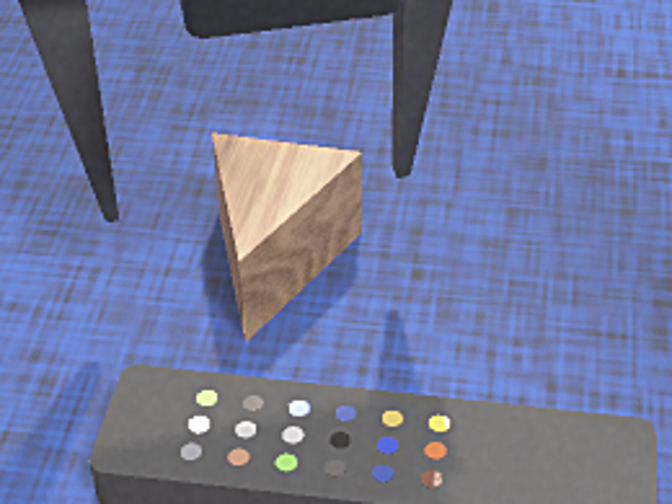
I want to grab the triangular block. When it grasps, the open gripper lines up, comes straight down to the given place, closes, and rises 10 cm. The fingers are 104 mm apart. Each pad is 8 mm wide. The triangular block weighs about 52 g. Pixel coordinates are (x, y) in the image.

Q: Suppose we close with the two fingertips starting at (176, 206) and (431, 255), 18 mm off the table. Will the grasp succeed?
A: Yes
